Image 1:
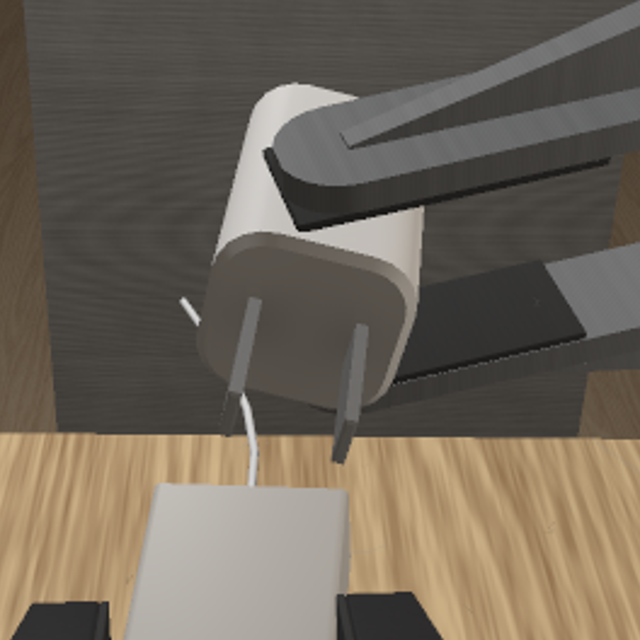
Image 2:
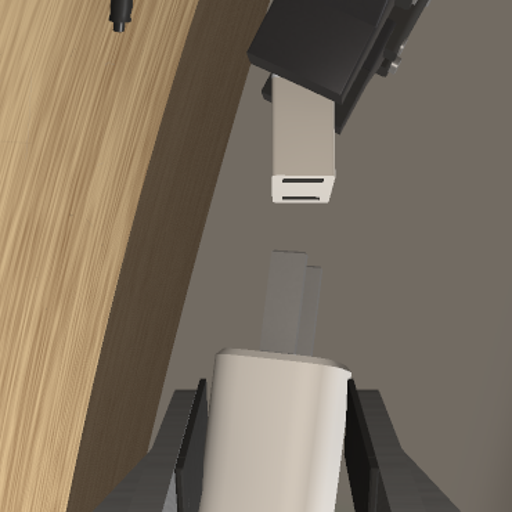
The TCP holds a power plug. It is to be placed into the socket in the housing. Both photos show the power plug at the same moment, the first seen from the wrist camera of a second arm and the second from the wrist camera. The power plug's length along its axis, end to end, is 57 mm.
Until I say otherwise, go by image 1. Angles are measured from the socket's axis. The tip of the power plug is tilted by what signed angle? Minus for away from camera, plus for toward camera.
+7°
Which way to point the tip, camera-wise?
Away from the camera.
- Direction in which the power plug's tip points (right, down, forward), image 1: [-0.12, 0.68, -0.72]
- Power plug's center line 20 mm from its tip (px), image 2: (285, 365)
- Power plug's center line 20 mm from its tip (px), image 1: (304, 323)
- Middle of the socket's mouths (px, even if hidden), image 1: (254, 523)
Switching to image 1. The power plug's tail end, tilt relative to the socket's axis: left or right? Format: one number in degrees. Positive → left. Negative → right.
-1
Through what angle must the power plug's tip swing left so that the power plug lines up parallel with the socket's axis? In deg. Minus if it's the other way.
-1
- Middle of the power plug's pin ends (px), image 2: (298, 258)
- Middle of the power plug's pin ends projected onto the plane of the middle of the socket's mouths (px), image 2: (298, 187)
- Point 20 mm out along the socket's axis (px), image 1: (274, 385)
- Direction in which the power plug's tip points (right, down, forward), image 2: [0.12, -0.99, -0.03]
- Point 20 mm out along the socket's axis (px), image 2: (302, 292)
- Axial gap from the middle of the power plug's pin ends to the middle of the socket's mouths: 14 mm
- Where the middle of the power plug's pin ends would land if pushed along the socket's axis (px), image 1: (274, 529)
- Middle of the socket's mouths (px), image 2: (301, 189)
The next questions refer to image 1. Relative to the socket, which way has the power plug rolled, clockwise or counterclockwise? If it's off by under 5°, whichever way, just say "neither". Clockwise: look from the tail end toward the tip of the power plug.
Counterclockwise
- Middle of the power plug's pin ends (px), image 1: (287, 430)
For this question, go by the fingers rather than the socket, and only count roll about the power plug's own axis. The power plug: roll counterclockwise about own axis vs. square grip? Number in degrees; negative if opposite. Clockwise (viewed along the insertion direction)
15
